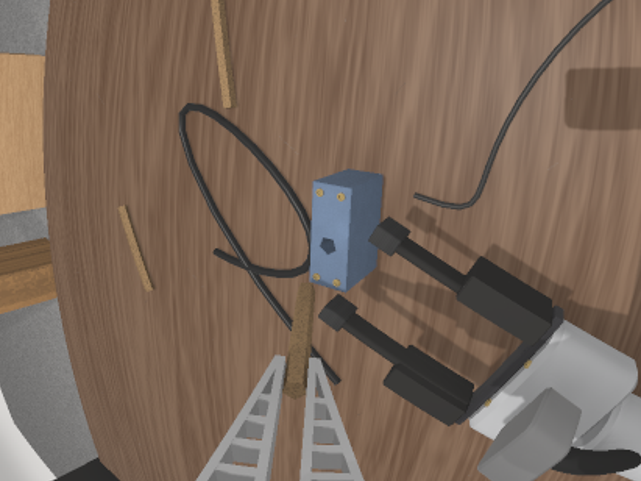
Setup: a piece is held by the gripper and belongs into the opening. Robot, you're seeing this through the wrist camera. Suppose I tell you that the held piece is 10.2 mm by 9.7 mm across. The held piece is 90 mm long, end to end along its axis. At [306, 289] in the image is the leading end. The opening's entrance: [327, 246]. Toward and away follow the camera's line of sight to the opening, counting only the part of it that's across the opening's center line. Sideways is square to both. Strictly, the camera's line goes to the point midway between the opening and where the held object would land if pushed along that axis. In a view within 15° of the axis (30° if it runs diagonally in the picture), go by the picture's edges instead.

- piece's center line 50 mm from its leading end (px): [300, 337]
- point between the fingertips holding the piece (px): [297, 364]
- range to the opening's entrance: 25.4 cm
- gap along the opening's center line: 9.4 mm
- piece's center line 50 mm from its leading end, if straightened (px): [250, 325]
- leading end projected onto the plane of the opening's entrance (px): [315, 283]

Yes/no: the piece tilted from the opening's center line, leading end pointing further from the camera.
yes

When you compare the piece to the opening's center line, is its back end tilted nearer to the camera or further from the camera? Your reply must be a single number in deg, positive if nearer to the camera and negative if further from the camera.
23

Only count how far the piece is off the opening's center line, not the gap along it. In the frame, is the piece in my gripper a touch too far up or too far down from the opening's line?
down

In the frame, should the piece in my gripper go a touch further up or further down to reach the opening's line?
up

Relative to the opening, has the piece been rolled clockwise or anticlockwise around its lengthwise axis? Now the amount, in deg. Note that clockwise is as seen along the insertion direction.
0°

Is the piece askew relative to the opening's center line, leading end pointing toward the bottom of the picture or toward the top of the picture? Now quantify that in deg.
up, 20°

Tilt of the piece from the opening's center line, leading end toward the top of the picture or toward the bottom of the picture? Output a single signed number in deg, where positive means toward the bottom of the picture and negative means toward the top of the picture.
-20

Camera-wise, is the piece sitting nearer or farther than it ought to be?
farther

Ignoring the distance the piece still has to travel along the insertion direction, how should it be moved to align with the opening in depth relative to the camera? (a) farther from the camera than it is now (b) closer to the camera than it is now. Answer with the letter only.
b
